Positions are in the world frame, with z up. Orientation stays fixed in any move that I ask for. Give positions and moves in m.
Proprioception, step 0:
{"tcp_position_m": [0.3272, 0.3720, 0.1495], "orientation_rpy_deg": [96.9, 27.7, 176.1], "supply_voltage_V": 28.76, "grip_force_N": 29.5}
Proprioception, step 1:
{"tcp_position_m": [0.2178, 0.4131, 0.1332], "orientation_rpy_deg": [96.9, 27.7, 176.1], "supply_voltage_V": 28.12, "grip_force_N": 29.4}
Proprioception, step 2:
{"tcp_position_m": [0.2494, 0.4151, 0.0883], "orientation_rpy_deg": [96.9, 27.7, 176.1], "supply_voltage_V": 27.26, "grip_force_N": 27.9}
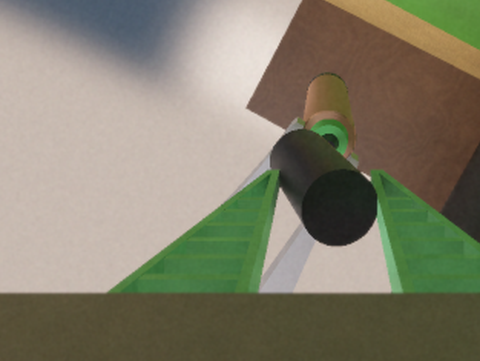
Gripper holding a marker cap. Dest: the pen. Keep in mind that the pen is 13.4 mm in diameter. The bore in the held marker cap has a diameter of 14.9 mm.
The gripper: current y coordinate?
0.4151
